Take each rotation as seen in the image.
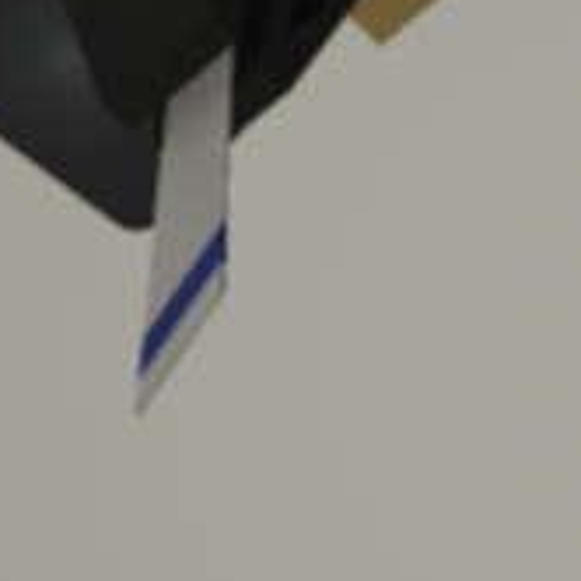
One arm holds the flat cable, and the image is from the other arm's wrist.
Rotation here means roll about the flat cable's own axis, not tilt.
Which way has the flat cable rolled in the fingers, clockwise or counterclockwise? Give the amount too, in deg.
counterclockwise, 16 deg
